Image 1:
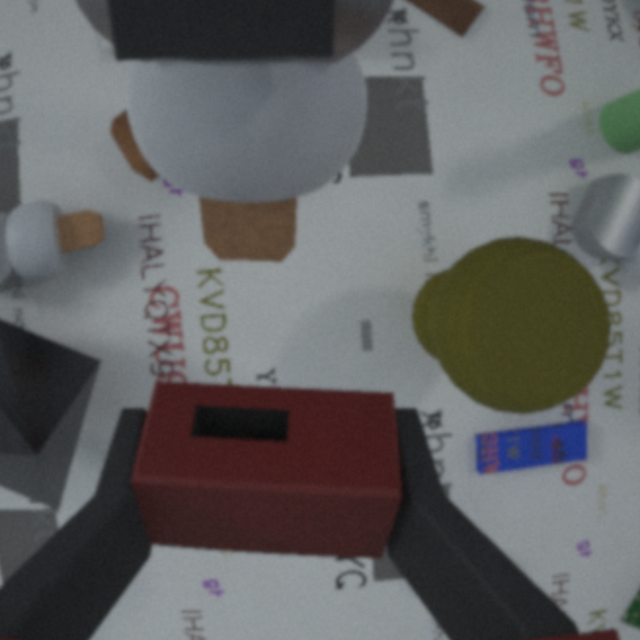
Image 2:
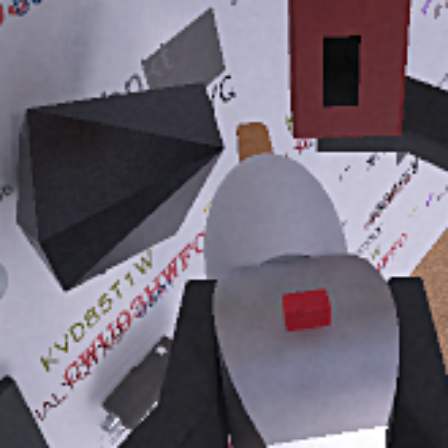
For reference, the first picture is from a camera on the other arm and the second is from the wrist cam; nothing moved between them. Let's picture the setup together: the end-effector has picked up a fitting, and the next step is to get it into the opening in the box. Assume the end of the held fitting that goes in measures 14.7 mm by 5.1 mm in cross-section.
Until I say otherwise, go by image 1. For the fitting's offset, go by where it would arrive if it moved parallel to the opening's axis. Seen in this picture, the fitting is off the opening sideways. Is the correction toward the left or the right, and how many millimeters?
Toward the left, 3.0 mm

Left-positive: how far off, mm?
-3.0 mm

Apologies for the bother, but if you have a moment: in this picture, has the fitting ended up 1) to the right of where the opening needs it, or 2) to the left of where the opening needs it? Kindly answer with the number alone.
1

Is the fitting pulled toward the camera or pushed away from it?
pushed

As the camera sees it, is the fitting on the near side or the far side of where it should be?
the far side

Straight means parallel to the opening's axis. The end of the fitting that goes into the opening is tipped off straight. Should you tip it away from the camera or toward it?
toward

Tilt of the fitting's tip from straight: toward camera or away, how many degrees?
Away, 8°

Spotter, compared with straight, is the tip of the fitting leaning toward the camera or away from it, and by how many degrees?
Away from the camera, 8°
